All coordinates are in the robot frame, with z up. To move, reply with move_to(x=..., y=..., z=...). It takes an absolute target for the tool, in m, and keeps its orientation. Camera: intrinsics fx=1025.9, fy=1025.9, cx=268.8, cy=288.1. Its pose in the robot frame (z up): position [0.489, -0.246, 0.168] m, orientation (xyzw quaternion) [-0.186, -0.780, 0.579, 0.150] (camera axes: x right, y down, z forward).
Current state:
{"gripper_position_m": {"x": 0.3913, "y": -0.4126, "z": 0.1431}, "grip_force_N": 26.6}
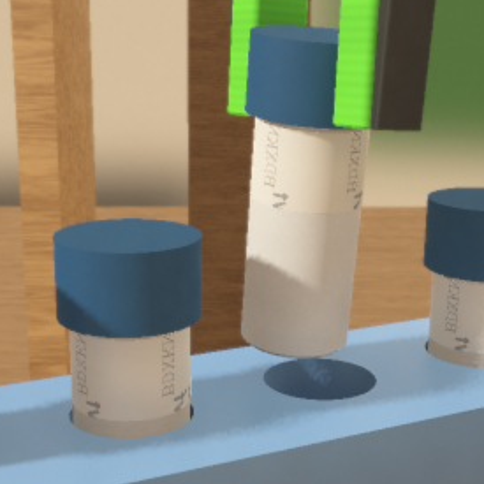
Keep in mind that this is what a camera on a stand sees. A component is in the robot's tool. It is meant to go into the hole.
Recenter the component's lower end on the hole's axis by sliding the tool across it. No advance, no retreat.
move_to(x=0.3877, y=-0.4079, z=0.1431)
